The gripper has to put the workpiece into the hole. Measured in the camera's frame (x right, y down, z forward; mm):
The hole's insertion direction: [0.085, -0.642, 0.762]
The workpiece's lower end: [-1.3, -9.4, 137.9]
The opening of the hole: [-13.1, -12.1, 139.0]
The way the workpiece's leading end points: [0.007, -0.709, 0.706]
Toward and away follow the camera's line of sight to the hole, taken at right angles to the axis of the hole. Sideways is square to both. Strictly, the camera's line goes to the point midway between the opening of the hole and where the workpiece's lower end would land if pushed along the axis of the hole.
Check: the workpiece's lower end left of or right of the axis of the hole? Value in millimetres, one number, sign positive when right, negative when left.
+12.0
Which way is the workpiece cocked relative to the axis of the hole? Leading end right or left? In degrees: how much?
5.4° left
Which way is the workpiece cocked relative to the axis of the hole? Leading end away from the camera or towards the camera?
Towards
